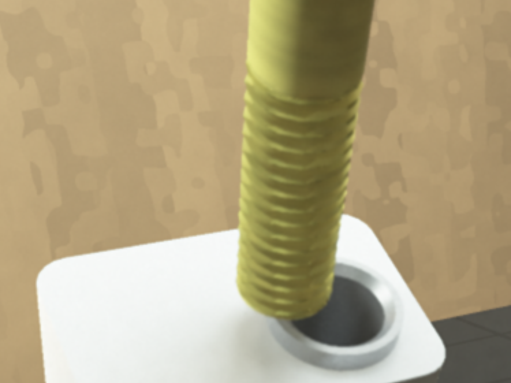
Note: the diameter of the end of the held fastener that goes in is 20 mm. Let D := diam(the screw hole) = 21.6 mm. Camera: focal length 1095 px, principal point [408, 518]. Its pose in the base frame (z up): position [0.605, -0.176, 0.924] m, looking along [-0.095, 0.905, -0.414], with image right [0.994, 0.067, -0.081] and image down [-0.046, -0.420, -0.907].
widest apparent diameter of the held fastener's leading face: 89 px
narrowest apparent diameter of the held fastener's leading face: 62 px
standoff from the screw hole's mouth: 6.8 mm
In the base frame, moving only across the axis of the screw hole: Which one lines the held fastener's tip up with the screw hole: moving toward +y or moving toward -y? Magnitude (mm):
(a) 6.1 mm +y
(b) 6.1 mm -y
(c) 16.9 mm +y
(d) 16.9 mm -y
a
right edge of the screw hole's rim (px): [386, 313]
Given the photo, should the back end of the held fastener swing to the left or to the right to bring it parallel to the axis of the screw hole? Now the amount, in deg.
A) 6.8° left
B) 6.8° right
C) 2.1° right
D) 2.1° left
C
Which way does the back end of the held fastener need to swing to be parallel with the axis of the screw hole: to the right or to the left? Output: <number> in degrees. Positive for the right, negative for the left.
2.1
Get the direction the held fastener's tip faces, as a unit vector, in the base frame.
[-0.27, 0.49, -0.83]
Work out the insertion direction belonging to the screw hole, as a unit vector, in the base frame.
[-0.30, 0.48, -0.83]
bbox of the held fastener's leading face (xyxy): [238, 256, 327, 319]
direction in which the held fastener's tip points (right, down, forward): [-0.17, 0.56, 0.81]
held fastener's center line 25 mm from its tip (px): [293, 188]
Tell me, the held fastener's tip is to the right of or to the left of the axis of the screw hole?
left
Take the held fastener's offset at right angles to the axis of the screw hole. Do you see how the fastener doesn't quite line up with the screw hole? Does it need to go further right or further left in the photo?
It needs to go further right.
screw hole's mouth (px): [337, 303]
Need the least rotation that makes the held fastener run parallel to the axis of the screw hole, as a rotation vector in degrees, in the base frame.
[0, 2, 1]
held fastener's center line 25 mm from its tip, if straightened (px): [298, 188]
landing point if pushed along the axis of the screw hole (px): [279, 311]
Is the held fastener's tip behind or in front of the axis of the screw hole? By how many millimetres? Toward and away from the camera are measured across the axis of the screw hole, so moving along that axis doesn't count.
5.6 mm in front
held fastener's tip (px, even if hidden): [283, 287]
